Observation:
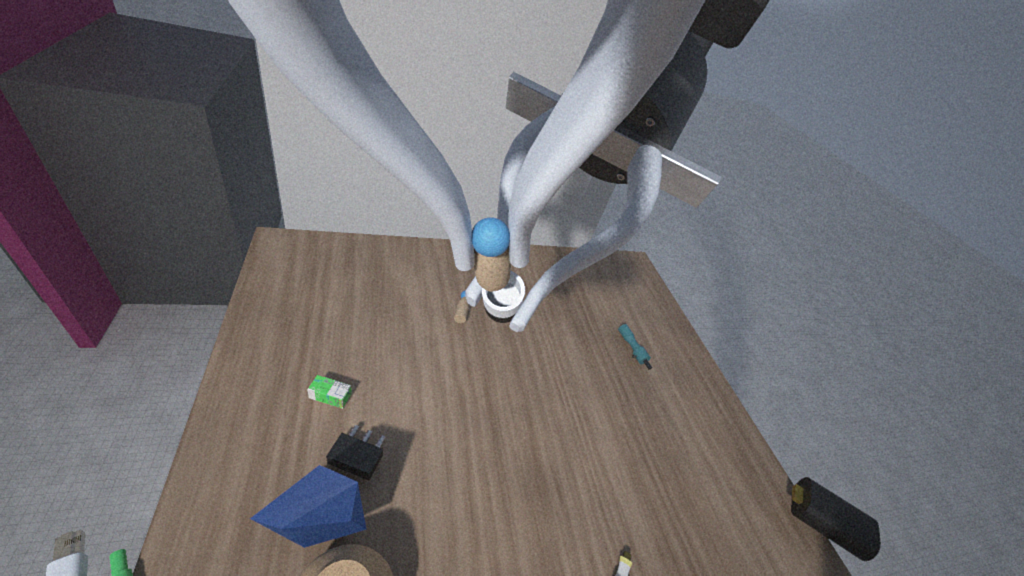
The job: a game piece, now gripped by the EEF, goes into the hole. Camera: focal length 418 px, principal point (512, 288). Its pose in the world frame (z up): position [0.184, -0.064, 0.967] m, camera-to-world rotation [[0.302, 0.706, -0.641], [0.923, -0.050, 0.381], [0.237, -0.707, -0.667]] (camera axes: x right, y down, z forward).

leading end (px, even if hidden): (493, 275)
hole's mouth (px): (503, 289)
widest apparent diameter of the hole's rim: 36 px
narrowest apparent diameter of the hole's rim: 34 px
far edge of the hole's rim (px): (502, 272)
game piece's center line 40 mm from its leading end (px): (490, 236)
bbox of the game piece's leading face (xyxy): [477, 260, 508, 290]
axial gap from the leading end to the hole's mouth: 1.07 cm
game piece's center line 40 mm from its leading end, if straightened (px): (490, 236)
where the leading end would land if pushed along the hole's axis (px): (493, 283)
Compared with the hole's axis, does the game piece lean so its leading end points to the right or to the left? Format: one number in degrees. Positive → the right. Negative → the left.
0
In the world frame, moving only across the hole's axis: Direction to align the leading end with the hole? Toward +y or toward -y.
+y
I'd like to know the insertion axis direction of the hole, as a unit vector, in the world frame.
[-0.43, 0.33, -0.84]
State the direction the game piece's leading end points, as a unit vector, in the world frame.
[-0.43, 0.33, -0.84]
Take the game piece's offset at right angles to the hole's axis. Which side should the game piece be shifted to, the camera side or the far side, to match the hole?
The camera side, 3.1 mm.
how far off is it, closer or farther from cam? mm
farther, 3.1 mm
